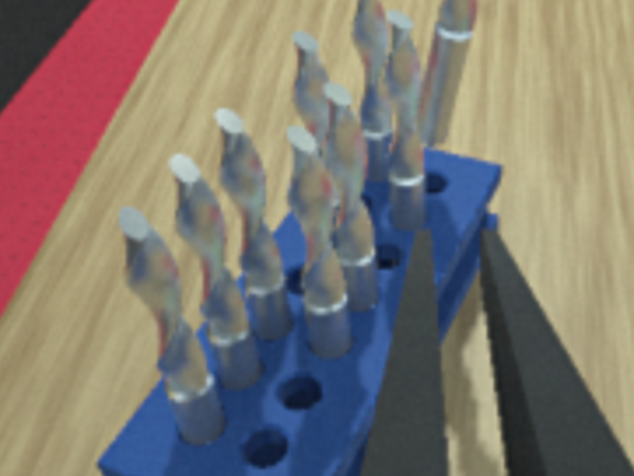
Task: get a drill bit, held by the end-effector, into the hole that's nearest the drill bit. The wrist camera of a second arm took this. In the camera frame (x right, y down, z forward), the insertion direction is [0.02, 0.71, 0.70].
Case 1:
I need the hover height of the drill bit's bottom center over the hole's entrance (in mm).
17 mm
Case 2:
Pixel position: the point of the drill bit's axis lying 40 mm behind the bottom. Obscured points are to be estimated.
(455,21)
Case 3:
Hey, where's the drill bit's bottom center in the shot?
(428,137)
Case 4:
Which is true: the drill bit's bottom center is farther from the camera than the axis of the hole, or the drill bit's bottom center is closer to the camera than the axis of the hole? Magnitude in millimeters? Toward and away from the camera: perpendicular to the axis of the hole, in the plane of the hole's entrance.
0 mm
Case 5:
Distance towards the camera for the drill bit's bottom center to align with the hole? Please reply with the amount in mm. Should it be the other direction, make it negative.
0
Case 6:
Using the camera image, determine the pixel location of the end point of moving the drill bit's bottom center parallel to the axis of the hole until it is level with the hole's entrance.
(429,181)
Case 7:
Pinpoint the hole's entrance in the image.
(429,181)
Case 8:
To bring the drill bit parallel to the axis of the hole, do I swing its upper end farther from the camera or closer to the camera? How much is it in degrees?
farther, 3.1 deg
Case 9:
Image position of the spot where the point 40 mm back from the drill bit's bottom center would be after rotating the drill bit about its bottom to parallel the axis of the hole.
(426,15)
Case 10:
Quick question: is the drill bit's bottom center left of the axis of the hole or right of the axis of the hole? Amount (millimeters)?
0 mm
